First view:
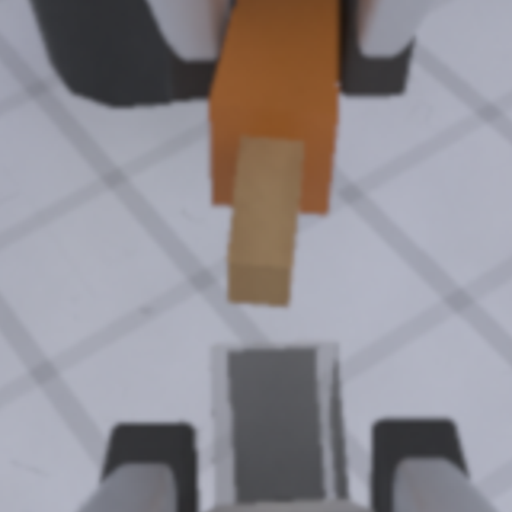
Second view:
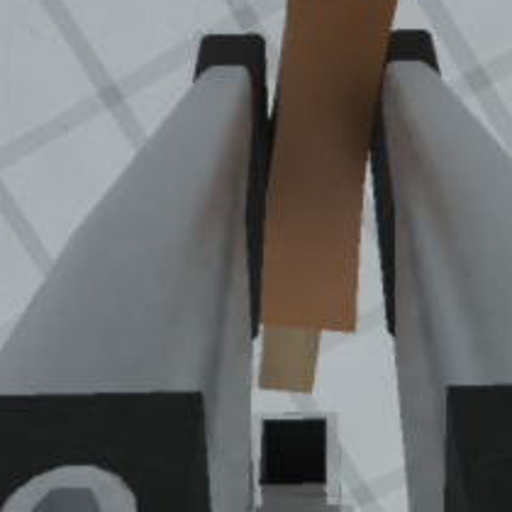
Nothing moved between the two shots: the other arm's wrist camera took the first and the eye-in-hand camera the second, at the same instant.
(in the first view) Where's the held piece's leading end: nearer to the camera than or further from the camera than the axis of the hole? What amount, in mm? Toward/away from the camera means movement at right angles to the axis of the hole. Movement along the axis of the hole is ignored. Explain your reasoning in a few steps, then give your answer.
The first view: tip at x=258, y=285, hole at x=271, y=375
The second view: tip at x=285, y=365, hole at x=293, y=450
Let g be the gap along the axis, d the offset away from the first view's camera, and s the offset to the right in the first view
s ≈ -0.7 mm
In the first view it looks 7.7 mm out along the axis: 0.89 g - 0.46 d = 7.7
In the second view it looks 8.2 mm out along the axis: 0.73 g + 0.68 d - 0.06 s = 8.2
Solving: g = 9.6 mm, d = 1.7 mm
Answer: 1.7 mm further

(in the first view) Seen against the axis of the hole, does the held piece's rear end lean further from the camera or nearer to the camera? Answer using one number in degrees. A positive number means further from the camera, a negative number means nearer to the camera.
-3

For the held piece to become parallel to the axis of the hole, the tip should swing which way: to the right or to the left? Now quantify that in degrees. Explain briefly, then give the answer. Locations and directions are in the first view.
Tip at x=258, y=285
20 mm back along its center line: x=279, y=92
If it were straight, that would be at x=248, y=99
The difference has a component of 30.9 px to the right
At about 10.9 px/mm, that's 30.9 / 10.9 = 2.8 mm
Its rear end leans asin(2.8 / 20) = 8° that way, so its tip points to the left
Answer: 8° right
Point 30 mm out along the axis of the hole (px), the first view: x=254, y=83
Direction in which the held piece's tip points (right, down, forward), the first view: [-0.08, 0.88, -0.46]
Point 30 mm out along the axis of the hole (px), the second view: x=284, y=205
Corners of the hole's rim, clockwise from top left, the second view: x=264, y=420, x=324, y=419, x=325, y=482, x=260, y=483
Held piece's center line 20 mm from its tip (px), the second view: x=307, y=207
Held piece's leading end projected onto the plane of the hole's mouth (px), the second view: x=288, y=438
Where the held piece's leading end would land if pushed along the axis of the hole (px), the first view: x=264, y=386
